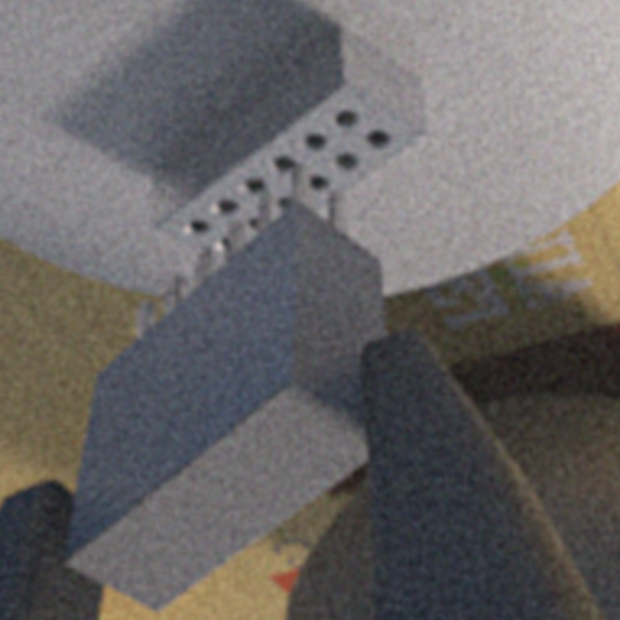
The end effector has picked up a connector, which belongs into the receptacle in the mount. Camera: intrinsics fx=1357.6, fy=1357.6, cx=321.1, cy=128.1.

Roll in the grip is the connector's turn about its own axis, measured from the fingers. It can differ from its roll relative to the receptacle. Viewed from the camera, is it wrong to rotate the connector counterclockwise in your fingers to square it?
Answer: Yes

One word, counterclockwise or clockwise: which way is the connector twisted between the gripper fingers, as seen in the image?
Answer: counterclockwise

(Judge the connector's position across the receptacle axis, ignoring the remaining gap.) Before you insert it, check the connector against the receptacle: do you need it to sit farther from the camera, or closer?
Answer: Farther

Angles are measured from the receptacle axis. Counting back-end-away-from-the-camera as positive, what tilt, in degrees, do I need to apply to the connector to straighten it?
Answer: 13 degrees

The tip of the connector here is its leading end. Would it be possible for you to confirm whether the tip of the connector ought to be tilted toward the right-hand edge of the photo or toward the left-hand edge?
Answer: It ought to be tilted toward the left-hand edge.

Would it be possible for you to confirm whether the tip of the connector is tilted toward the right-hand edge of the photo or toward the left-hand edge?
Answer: It is tilted toward the right-hand edge.

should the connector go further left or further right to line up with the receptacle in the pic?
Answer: further right
